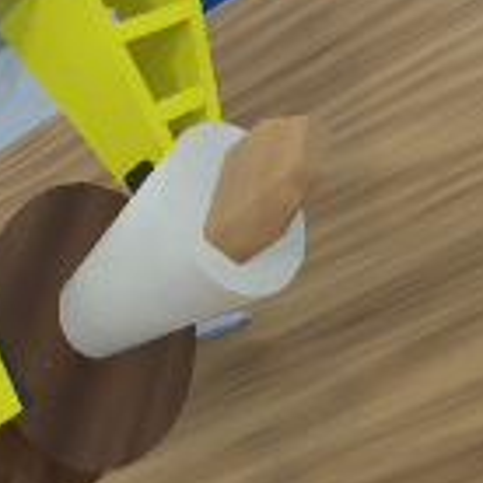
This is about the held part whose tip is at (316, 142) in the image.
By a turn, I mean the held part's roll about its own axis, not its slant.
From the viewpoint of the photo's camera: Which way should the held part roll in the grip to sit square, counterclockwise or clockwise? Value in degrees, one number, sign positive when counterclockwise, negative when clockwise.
-31
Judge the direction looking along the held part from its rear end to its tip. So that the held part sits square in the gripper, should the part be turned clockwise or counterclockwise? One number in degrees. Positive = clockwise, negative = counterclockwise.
-31
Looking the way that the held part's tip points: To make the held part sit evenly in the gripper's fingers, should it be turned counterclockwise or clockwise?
counterclockwise
